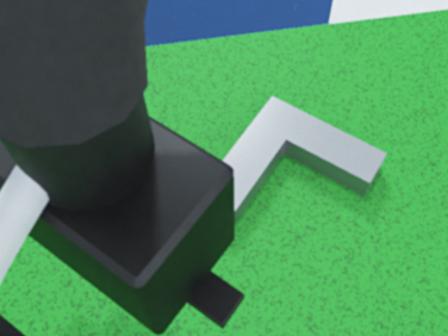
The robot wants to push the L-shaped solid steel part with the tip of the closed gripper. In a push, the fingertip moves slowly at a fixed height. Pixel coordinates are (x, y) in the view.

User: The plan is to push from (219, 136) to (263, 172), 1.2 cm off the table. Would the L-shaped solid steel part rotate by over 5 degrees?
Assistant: Yes.
